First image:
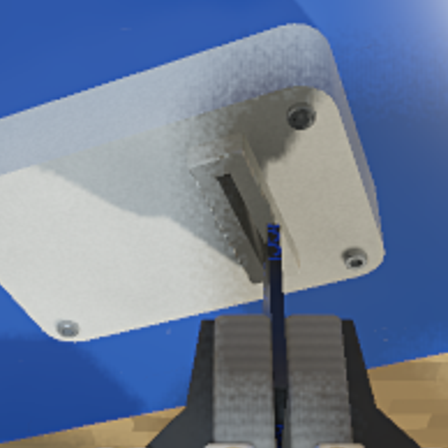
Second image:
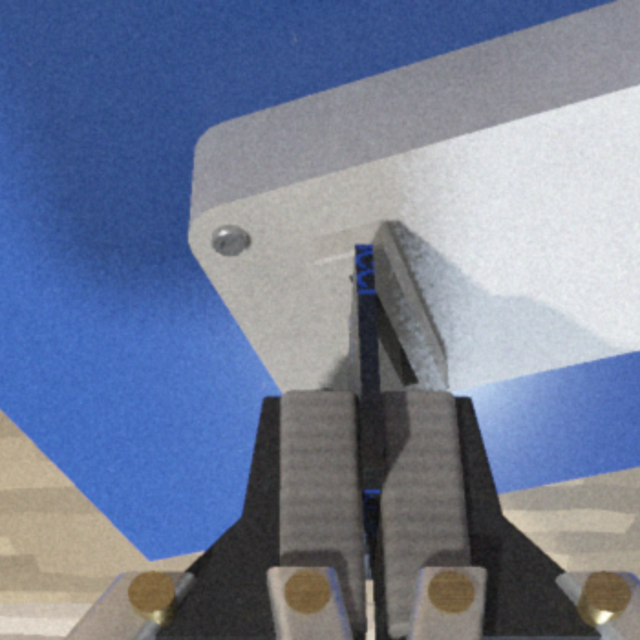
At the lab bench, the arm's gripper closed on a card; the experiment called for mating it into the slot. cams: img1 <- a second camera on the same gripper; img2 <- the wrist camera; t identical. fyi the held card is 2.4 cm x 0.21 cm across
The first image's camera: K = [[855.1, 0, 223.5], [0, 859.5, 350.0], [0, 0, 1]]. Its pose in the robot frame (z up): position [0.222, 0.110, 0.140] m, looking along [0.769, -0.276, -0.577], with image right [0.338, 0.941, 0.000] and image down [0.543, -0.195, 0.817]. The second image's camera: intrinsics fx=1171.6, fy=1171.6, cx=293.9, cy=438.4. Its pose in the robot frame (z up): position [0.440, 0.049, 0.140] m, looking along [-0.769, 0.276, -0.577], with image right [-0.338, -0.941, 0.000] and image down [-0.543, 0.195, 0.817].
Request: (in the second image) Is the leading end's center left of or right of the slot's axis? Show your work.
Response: Leading end at [359, 310], slot at [386, 332]
Gap along the axis ≈ 3.4 mm
Pushed straight in, it lands at [358, 290]
Its miss has a component of 25.4 px left
Scale that way ≈ 7.68 px/mm
Offset = 25.4 / 7.68 = 3.3 mm
Answer: left

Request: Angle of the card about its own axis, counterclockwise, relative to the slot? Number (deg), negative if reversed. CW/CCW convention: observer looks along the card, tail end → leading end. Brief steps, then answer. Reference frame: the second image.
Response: Across its leading end, its midline runs from [350, 310] to [367, 310]
Matched to the slot, that would run from [351, 312] to [367, 308]
So it's rolled about 21° clockwise
Answer: -21

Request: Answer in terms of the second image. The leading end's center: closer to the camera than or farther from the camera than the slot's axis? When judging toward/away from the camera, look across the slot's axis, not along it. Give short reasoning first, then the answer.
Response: The second image: leading end at [359, 310], slot at [386, 332]
The first image: leading end at [270, 271], slot at [248, 224]
Let g be the gap along the axis, d the offset away from the second image's camera, and s the offset to the right in the second image
s ≈ -3.3 mm
In the second image it looks -3.0 mm out along the axis: 0.76 g + 0.65 d + 0.01 s = -3.0
In the first image it looks 8.2 mm out along the axis: 0.72 g - 0.69 d + 0.03 s = 8.2
Solving: g = 3.4 mm, d = -8.5 mm
Answer: closer
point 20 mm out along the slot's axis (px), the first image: [250, 318]
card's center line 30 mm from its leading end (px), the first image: [276, 418]
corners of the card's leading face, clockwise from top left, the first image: [267, 223], [279, 223], [273, 313], [261, 313]
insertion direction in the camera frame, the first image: [0.00, -0.82, 0.58]
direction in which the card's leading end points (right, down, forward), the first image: [0.00, -0.82, 0.58]
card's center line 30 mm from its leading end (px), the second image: [367, 513]
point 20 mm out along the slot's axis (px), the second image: [393, 456]
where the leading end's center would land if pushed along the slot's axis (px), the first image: [269, 256]
